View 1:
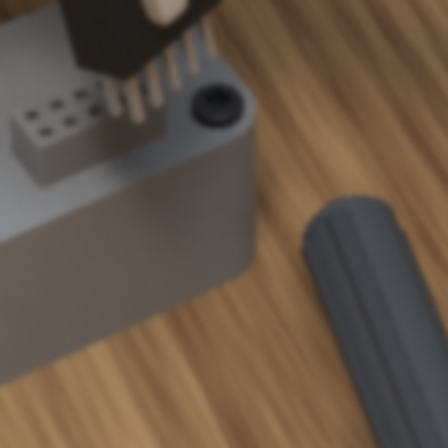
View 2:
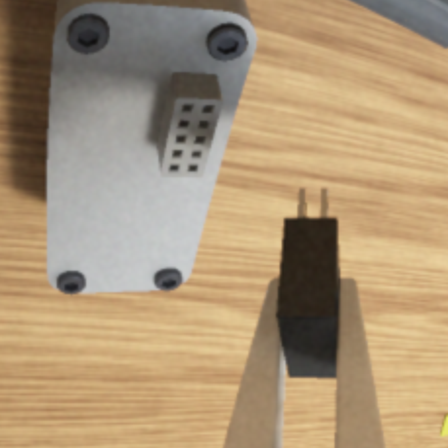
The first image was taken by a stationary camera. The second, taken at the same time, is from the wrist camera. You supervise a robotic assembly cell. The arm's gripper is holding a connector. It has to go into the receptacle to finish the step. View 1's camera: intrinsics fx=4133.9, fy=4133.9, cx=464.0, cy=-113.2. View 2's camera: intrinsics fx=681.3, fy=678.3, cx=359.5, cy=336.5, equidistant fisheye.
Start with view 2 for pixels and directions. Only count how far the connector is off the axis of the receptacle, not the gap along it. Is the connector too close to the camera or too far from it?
Too far
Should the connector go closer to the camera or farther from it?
Closer
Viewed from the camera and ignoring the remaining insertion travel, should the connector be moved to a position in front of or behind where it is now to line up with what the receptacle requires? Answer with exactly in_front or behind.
in_front
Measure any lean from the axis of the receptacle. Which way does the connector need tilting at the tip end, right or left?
Left
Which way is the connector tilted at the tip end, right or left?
Right
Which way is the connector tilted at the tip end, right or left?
Right
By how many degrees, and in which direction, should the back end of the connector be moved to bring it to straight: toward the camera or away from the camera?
2.0°, away from the camera
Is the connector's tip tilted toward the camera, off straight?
No.
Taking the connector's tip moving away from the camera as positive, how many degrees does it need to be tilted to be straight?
-2.0°
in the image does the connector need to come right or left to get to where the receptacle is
left
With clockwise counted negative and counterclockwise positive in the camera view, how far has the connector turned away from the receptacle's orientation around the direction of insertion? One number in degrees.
+20.9°
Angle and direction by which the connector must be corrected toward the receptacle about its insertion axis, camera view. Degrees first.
20.9° clockwise
